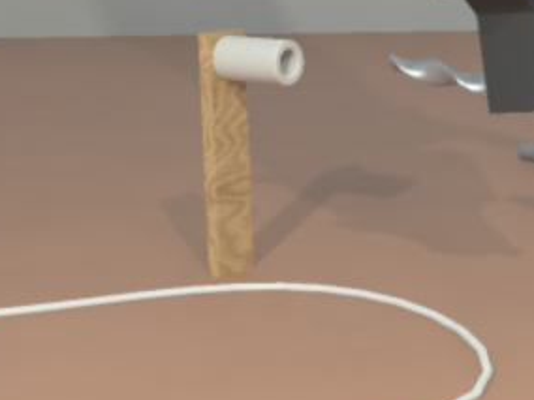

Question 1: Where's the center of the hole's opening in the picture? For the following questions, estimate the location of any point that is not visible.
[289, 63]
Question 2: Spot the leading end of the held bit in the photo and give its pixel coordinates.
[394, 63]
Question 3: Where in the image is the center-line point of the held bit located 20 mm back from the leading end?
[447, 75]
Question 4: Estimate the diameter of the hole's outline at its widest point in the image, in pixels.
27
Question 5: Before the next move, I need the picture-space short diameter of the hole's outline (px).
17
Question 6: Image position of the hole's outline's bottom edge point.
[288, 76]
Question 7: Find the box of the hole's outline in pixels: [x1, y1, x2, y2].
[281, 49, 298, 76]
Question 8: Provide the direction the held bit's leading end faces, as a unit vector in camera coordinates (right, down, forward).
[-0.89, -0.24, 0.38]
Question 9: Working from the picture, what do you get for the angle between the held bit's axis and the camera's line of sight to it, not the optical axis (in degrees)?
60
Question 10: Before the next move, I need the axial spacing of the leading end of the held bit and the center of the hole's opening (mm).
41.7
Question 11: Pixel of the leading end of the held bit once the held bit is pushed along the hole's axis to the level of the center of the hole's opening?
[294, 54]
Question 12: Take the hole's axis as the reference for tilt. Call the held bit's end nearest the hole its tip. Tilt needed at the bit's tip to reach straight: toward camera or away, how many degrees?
Away, 5°
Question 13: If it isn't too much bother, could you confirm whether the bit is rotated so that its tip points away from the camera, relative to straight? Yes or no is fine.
No
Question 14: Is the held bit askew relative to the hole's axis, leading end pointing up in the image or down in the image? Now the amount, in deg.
7° up
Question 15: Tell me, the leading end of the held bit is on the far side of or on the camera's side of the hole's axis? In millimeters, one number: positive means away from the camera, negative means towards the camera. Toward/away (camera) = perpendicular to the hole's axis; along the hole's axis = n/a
2.2
